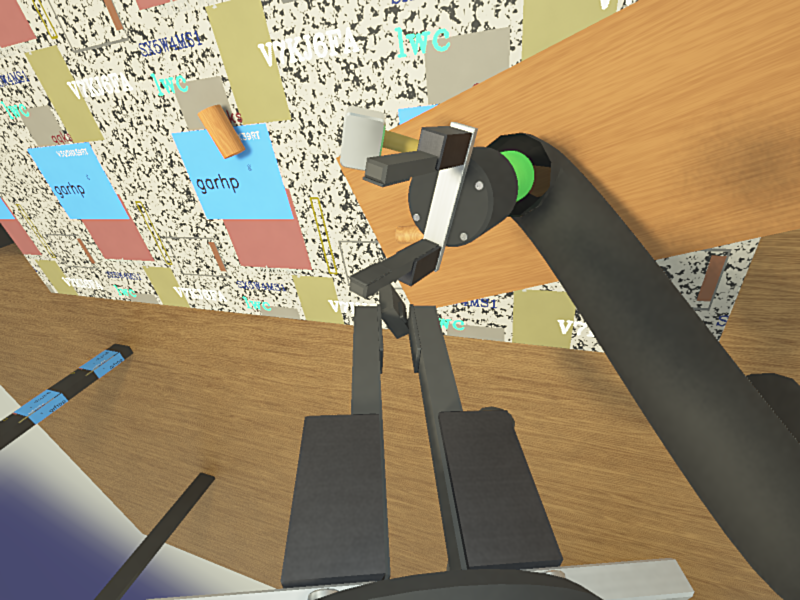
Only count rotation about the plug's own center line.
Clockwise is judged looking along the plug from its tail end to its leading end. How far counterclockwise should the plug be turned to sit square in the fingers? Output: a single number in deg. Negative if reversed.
-32
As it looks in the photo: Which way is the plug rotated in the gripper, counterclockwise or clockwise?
Counterclockwise
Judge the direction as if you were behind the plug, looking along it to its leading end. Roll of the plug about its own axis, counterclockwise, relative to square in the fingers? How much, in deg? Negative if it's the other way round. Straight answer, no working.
+32
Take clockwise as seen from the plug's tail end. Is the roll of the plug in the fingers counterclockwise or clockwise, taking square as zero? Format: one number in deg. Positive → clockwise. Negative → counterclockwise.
-32
